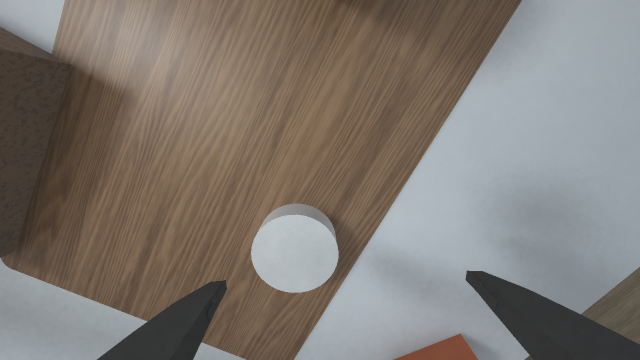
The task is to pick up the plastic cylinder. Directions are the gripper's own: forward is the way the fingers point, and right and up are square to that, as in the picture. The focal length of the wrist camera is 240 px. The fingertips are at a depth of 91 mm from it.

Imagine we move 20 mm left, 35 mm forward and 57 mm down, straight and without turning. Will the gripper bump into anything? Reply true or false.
false
